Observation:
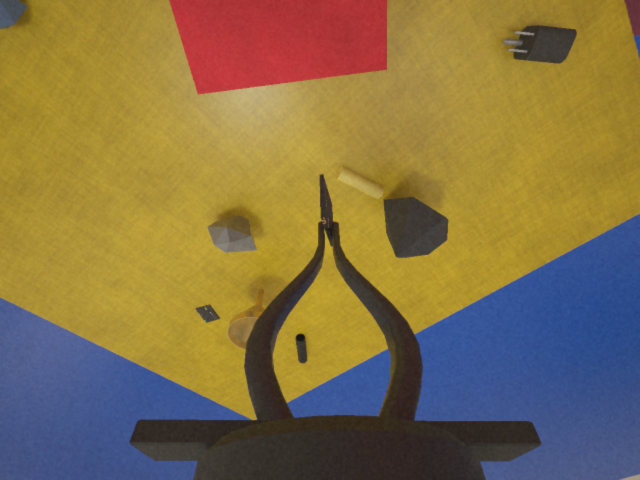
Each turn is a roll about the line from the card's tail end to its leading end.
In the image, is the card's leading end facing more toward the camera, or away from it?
Away

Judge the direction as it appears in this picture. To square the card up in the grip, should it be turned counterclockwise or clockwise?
Clockwise

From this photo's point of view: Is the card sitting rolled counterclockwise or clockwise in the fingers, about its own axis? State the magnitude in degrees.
Counterclockwise, 15°

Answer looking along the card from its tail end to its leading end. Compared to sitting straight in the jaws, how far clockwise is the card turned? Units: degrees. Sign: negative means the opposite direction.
-15
